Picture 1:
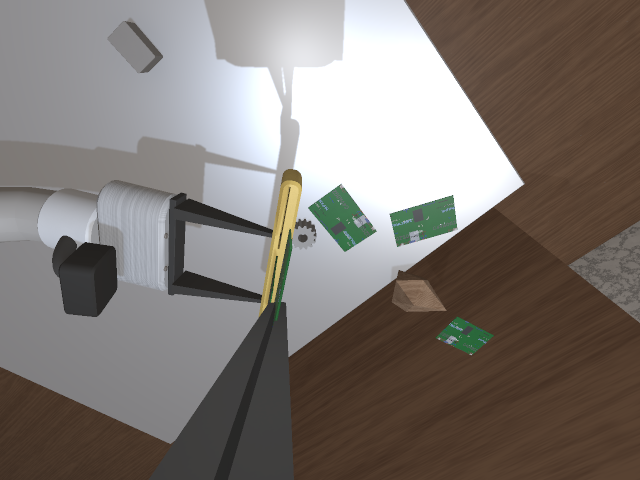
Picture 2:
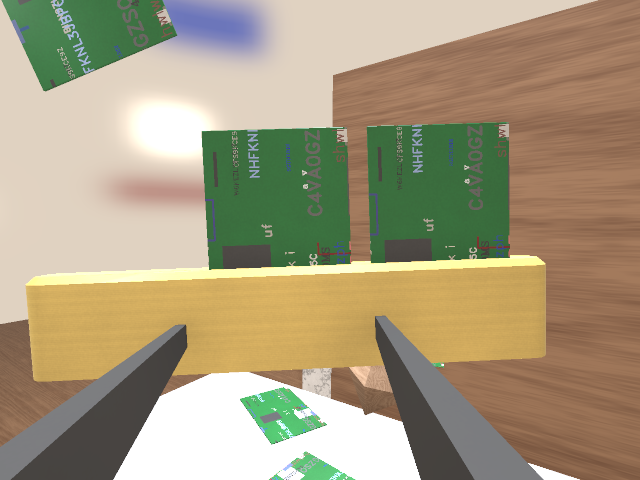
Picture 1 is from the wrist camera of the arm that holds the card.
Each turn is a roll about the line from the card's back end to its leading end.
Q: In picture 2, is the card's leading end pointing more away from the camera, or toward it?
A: Toward
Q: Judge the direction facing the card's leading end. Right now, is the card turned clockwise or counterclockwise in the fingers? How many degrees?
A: Counterclockwise, 12.6 deg
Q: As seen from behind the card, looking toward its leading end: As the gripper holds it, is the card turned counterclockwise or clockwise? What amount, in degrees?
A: Clockwise, 12.6 deg
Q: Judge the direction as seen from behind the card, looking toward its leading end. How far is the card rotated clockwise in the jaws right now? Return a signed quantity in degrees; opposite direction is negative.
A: +12.6
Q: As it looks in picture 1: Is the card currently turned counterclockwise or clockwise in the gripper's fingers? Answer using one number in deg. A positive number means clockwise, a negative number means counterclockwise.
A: +12.6
